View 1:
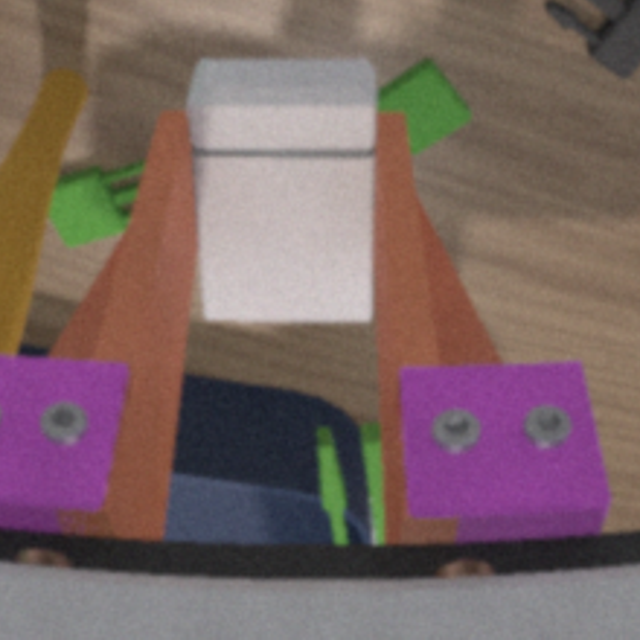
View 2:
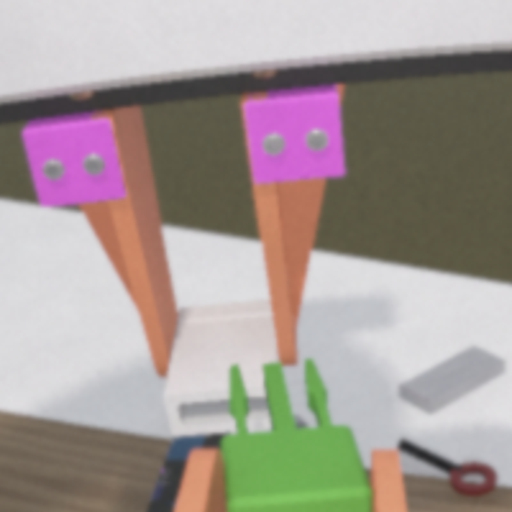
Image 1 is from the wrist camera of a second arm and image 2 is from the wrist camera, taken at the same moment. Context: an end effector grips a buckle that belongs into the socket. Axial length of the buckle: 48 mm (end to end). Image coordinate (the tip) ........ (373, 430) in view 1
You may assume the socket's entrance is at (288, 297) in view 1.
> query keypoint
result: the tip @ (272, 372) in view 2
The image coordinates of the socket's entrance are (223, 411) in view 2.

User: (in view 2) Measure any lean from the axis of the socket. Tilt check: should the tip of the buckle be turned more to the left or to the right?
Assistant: right

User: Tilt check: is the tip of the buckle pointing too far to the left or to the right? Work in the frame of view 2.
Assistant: left

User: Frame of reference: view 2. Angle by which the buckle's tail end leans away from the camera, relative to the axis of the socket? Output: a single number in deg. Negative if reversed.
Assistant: -8

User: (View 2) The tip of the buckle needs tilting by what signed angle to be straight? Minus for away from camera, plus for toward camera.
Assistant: +8°

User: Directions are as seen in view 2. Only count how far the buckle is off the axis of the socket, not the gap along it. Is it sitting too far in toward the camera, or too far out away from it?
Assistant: Too far in toward the camera

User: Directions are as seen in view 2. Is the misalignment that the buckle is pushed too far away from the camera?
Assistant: No

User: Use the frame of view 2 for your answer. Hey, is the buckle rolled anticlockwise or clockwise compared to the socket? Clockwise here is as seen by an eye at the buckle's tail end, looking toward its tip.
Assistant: Clockwise

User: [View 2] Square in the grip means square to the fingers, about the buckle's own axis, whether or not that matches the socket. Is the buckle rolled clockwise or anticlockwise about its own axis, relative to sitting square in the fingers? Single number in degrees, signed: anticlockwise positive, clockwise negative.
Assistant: 0

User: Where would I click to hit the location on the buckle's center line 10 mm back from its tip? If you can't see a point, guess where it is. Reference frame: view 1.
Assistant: (380, 479)

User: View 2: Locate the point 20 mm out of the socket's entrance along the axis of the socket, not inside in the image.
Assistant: (219, 472)

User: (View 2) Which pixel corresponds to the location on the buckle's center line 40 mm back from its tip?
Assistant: (295, 487)

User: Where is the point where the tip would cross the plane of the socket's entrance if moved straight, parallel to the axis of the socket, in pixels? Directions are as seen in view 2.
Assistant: (272, 339)

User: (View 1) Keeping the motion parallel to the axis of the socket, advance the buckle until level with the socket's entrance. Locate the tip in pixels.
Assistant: (375, 374)
